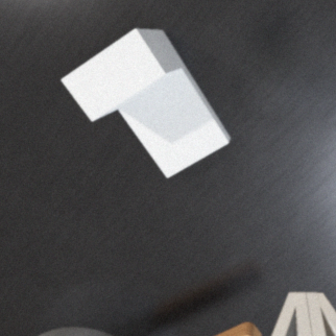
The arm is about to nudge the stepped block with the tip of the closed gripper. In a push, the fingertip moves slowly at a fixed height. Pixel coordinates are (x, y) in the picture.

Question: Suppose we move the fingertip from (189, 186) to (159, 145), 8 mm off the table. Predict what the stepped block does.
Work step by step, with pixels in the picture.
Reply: In the picture, it goes mostly up.
The center of mass is at (147, 91). Projected to the push's height, it's at (152, 89).
The push's line passes left of the center of mass.
Pushing up, left of the center of mass, turns it clockwise.
Answer: It slides, and turns clockwise by about 10° (seen from above).
